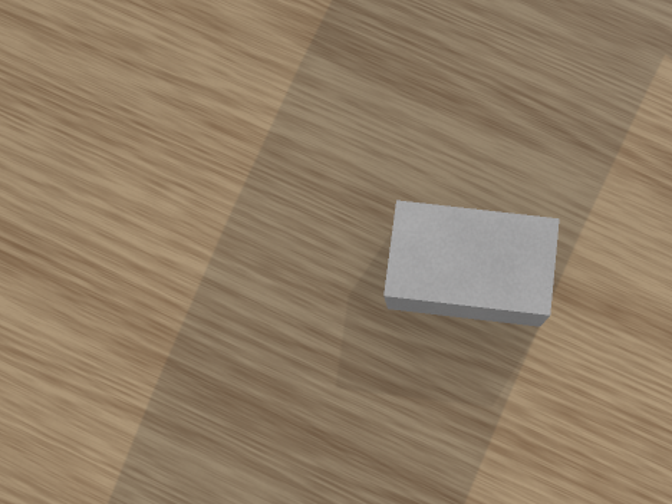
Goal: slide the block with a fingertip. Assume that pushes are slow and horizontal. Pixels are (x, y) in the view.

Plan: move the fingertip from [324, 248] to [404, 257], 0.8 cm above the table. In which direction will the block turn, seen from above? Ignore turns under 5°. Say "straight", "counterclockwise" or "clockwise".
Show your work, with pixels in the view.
In the view, it goes mostly right.
The center of mass is at [470, 265].
The push's line passes through the center of mass.
Pushing right, through the center of mass, slides it with almost no turn.
Answer: straight
